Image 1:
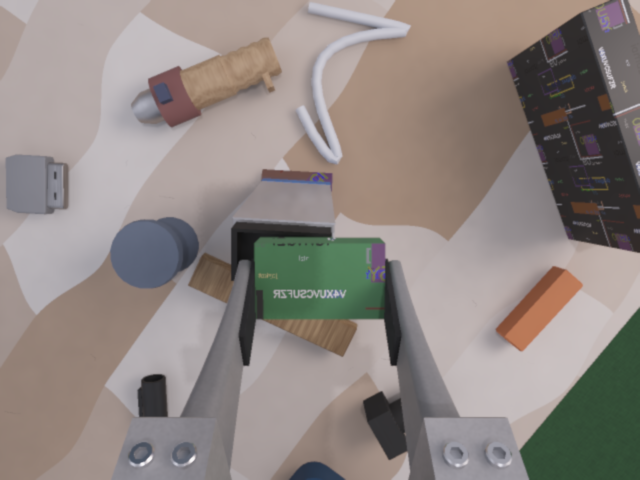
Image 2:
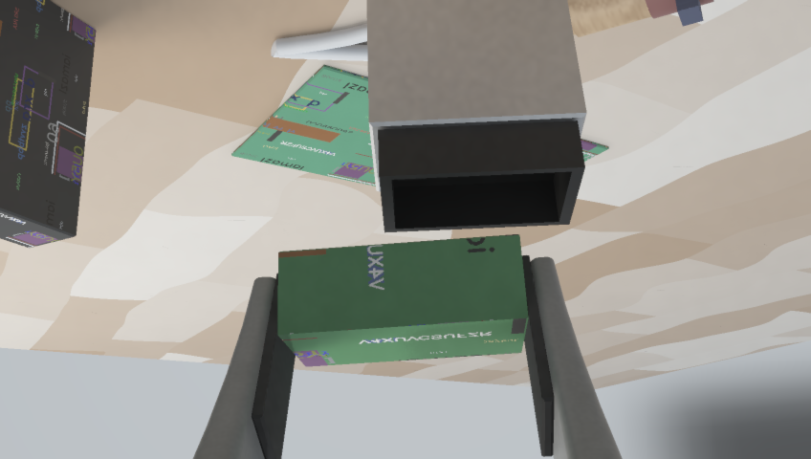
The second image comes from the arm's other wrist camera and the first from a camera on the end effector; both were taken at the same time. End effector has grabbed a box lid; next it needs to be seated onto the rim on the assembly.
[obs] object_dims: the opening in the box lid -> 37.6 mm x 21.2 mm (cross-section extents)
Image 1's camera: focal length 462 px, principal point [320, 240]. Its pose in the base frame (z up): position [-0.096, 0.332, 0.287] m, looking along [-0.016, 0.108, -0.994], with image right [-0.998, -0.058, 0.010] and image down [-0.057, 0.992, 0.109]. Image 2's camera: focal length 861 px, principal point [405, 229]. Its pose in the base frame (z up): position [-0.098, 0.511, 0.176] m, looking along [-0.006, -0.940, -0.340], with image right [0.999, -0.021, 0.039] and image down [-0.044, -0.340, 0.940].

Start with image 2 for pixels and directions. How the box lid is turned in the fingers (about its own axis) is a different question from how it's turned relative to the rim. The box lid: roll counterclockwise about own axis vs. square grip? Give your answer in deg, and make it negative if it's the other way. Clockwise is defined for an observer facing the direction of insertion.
0

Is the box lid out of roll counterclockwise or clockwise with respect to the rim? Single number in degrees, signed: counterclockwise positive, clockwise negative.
3

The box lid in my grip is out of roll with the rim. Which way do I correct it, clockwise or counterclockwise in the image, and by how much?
Clockwise, by 3°.

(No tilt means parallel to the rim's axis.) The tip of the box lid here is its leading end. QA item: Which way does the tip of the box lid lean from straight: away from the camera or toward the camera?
The tip leans 8° toward the camera.

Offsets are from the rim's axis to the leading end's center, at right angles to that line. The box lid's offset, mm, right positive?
-14.8 mm

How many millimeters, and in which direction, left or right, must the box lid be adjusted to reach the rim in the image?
14.8 mm, right

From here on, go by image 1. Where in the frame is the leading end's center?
[320, 272]

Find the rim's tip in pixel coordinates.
[280, 257]

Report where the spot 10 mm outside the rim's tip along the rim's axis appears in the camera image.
[278, 266]

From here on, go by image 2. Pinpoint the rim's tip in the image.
[479, 201]

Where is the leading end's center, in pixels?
[403, 265]

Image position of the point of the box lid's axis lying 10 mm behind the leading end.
[406, 318]

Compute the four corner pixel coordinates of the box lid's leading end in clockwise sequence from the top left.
[278, 250], [519, 233], [514, 278], [305, 293]

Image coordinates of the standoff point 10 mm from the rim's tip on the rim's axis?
[483, 248]

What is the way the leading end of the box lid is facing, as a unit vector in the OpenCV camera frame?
[-0.05, -0.93, 0.37]

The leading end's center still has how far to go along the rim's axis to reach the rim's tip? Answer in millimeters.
13.0 mm

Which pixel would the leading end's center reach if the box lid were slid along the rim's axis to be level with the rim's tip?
[401, 204]

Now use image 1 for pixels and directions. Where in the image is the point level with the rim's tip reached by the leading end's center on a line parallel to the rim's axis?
[320, 260]

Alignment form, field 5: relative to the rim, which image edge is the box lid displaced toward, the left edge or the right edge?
Right edge
